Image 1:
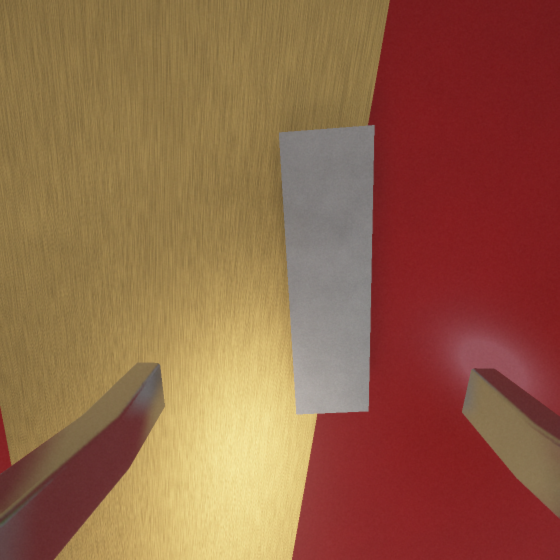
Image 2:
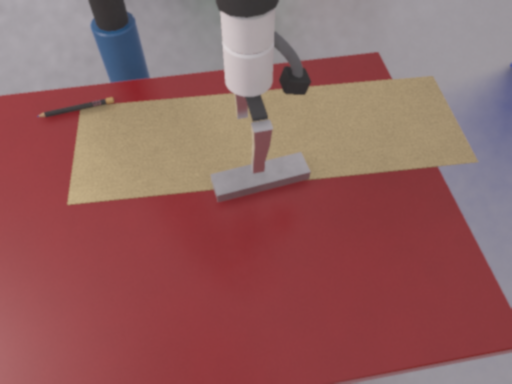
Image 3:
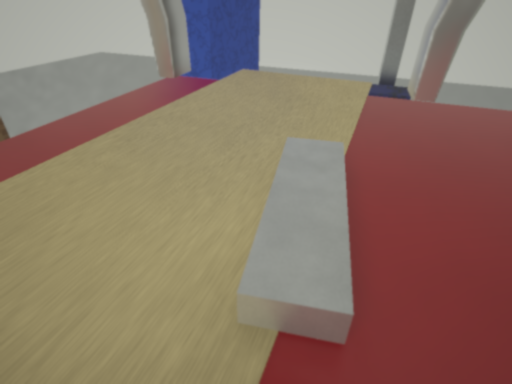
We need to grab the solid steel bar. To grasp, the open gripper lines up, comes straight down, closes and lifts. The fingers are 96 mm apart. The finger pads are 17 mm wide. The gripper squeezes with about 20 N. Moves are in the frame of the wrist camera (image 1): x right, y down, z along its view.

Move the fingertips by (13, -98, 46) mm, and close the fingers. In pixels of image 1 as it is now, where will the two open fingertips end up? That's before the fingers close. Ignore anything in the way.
(228, 146) and (430, 148)

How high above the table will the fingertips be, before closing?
6 mm

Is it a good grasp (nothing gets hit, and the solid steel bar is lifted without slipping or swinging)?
No.
